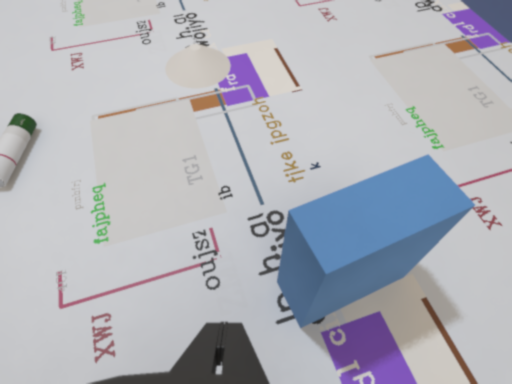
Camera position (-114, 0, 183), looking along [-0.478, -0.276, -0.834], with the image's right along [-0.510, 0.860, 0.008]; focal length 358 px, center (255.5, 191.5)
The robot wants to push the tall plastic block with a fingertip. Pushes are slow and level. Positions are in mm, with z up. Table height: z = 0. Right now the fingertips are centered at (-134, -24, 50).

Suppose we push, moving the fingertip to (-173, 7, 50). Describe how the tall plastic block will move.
It slides, and turns counterclockwise by about 15° (seen from above).

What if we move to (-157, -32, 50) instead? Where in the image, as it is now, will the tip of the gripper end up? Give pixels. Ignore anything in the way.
(239, 266)

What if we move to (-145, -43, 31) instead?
(204, 293)

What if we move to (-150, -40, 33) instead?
(215, 285)

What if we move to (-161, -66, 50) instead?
(177, 219)

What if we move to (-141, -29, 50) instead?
(223, 305)

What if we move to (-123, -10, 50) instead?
(239, 383)

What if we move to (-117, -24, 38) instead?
(199, 382)
